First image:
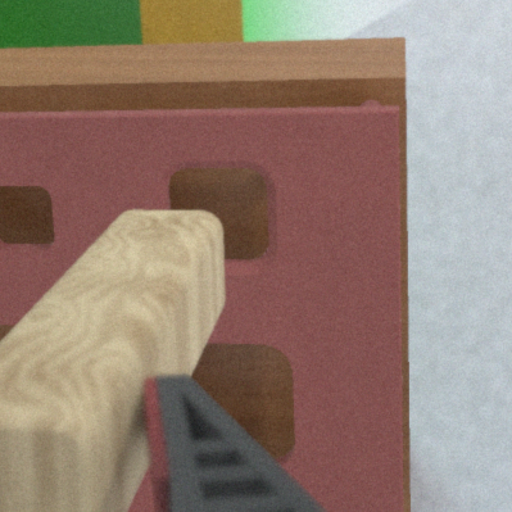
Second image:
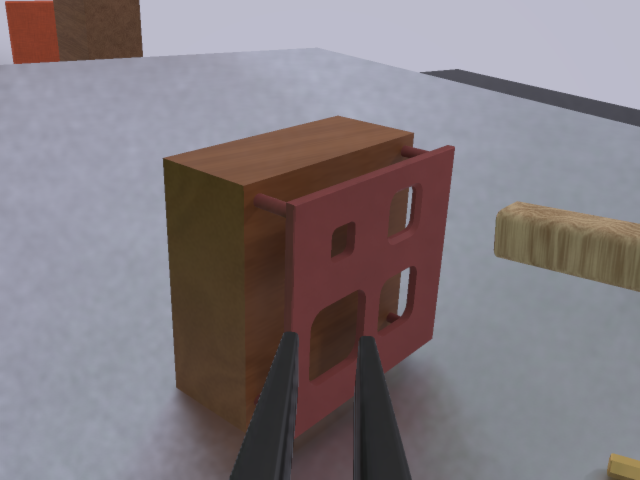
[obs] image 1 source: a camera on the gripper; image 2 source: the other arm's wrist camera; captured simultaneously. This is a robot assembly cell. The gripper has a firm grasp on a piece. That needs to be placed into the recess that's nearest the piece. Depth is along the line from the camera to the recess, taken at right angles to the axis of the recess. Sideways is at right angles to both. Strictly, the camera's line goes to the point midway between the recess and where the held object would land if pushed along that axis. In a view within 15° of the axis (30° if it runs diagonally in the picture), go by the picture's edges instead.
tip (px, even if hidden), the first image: (170, 262)
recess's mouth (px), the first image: (216, 218)
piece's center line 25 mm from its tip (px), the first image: (138, 310)
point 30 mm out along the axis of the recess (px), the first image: (193, 274)
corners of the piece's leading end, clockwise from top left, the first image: (119, 213), (218, 214), (221, 312), (123, 309)
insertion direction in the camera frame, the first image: [0.21, -0.26, 0.94]
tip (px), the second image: (505, 228)
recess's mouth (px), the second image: (405, 213)
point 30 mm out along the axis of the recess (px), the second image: (473, 235)
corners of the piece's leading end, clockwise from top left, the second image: (496, 212), (517, 201), (514, 243), (493, 256)
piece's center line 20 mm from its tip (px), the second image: (560, 240)
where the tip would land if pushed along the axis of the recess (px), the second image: (405, 198)
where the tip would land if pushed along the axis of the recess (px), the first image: (207, 185)

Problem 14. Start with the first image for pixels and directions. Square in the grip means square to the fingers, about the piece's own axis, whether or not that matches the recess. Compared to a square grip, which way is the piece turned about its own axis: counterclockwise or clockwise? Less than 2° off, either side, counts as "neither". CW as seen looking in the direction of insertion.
neither

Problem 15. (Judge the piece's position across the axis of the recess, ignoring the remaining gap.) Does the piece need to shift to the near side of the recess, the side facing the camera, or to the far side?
far

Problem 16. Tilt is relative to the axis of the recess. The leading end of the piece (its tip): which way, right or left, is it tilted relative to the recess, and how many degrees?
Right, 2.6°

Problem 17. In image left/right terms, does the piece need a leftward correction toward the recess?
No

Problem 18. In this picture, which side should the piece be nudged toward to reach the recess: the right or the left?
It should be nudged toward the right.

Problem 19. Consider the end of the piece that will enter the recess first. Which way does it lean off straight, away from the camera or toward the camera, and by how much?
Away from the camera, 4.2°

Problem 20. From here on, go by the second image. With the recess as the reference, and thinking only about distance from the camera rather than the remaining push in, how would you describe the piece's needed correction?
Further from the camera

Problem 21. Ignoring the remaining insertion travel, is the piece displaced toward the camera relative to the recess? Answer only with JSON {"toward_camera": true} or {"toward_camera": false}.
{"toward_camera": true}

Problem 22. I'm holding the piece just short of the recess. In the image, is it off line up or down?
up

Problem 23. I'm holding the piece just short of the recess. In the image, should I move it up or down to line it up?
down
